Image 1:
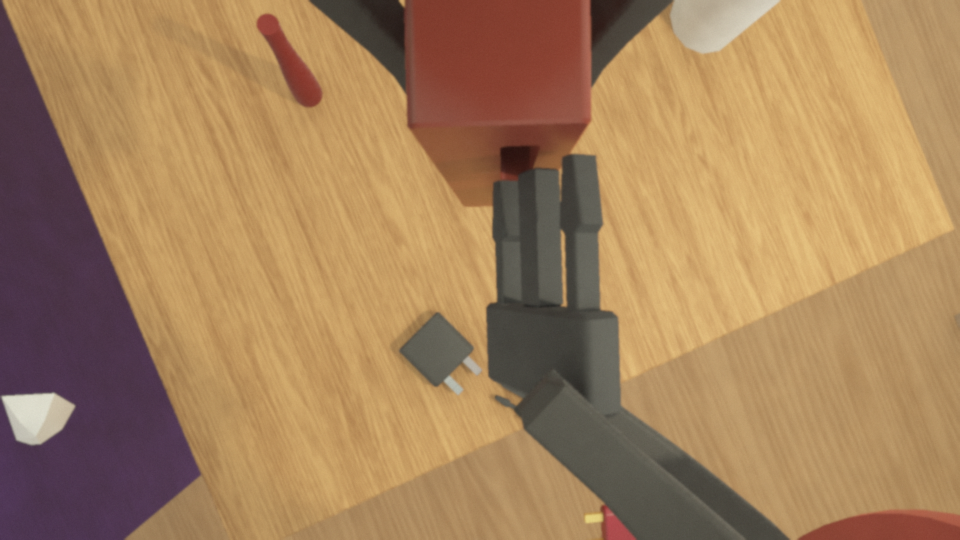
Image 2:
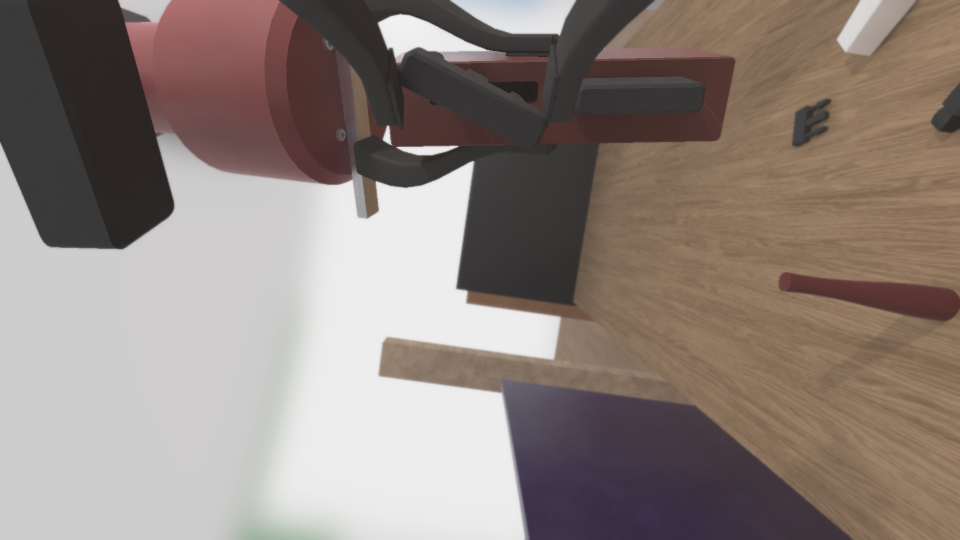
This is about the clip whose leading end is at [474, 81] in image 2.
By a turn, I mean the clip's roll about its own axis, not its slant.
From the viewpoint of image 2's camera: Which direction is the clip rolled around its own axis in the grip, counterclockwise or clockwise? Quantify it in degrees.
27° clockwise

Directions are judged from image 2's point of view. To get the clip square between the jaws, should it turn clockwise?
No
